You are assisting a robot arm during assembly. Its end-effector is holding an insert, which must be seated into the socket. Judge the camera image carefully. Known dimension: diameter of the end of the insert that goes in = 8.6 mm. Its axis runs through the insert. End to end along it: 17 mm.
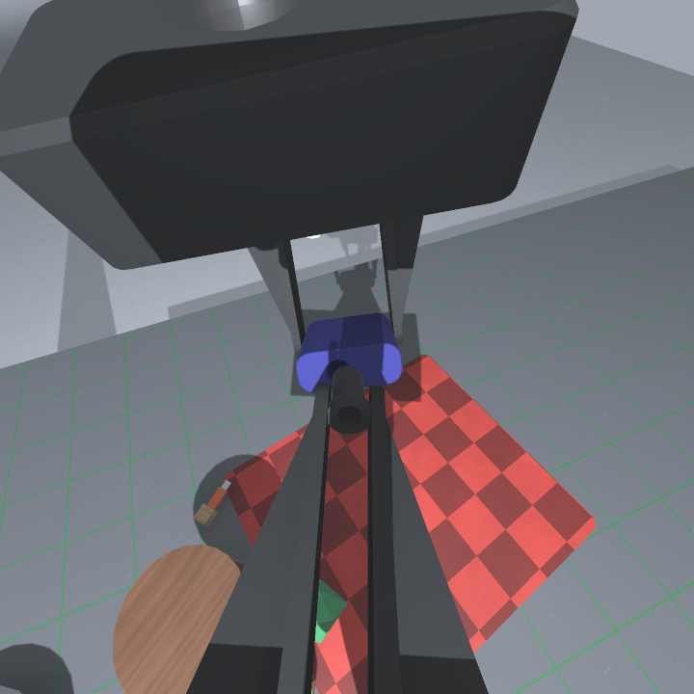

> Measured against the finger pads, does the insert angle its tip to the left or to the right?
Left
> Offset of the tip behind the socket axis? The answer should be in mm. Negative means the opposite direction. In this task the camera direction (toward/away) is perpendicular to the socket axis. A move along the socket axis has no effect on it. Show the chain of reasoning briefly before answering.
Tip at (347, 378), socket at (338, 370)
Gap along the axis ≈ 26.6 mm
Pushed straight in, it lands at (347, 344)
Its miss has a component of 26.0 px toward the viewer
Scale that way ≈ 2.5 px/mm
Offset = 26.0 / 2.5 = 10.4 mm
Final answer: -10.4
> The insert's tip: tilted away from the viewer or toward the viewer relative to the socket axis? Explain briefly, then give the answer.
If it were straight, the insert would be seen about 27° from end-on
It's seen about 33° from end-on
Its rear end leans 33 - 27 = 6° away from the viewer, so its tip points toward the viewer
Final answer: Toward
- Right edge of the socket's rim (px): (350, 371)
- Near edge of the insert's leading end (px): (348, 365)
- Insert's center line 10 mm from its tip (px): (348, 398)
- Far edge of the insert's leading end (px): (347, 390)
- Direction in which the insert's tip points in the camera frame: [-0.01, -0.46, 0.89]
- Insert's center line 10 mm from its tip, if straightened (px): (347, 395)
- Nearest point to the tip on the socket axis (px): (336, 408)
